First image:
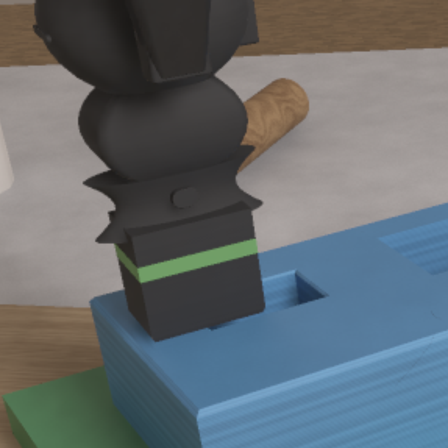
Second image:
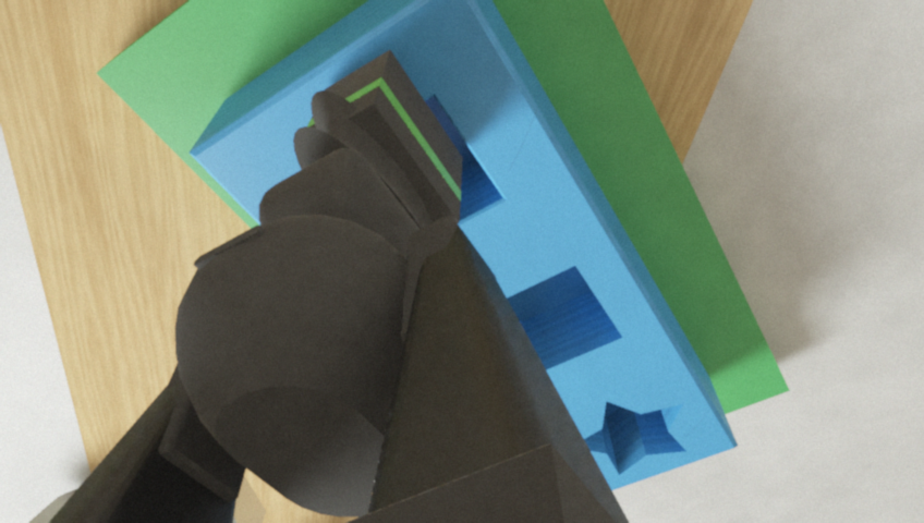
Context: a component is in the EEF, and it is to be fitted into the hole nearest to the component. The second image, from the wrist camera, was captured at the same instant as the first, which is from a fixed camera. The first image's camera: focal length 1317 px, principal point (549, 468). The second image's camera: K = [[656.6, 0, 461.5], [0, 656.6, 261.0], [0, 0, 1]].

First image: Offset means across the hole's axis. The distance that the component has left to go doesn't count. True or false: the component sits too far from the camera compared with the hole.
False
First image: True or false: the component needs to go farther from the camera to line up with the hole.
True
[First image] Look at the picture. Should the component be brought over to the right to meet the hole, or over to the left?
right
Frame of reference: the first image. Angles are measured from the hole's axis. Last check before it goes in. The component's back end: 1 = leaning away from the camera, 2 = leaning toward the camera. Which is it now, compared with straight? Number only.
2
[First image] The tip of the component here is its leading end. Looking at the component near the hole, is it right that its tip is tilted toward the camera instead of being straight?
No
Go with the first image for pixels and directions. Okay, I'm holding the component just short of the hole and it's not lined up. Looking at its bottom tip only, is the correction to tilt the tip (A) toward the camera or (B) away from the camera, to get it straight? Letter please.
A
